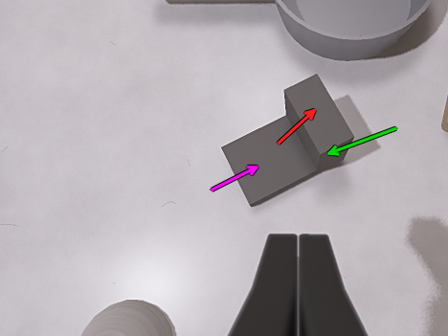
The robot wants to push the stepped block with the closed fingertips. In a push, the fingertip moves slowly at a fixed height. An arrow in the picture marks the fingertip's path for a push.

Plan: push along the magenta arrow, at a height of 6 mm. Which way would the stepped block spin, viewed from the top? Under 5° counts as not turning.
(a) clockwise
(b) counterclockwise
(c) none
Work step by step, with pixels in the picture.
The push goes from (212, 189) to (256, 167).
In the picture, it goes mostly right.
The center of mass is at (299, 140). Projected to the push's height, it's at (299, 146).
The push's line passes through the center of mass.
Pushing right, through the center of mass, slides it with almost no turn.
Answer: c
